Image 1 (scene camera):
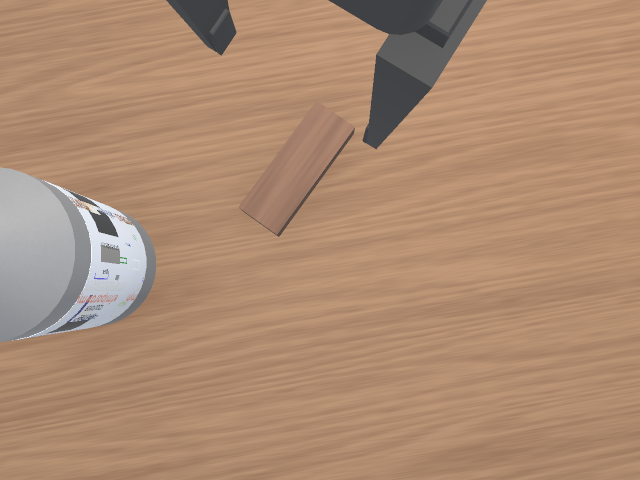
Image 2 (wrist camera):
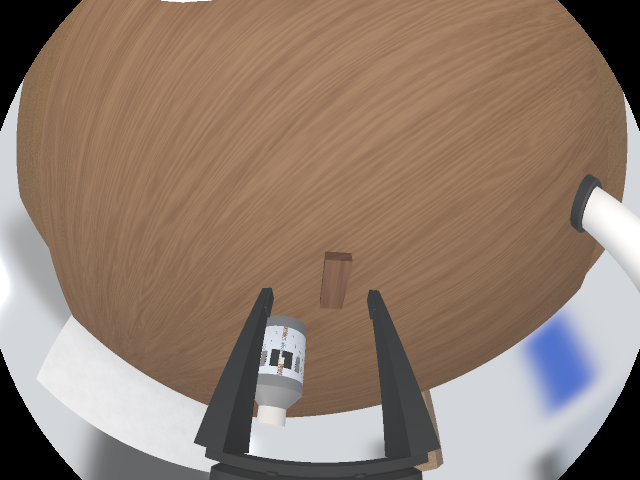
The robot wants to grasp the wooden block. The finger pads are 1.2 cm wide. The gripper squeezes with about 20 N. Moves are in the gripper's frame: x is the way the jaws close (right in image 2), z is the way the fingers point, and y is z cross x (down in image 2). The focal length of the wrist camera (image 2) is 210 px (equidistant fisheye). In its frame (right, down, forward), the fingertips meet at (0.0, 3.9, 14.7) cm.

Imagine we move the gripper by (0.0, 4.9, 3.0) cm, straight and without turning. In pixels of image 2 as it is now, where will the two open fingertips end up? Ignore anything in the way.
(285, 303) and (355, 304)

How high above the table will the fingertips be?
1.2 cm

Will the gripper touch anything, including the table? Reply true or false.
false
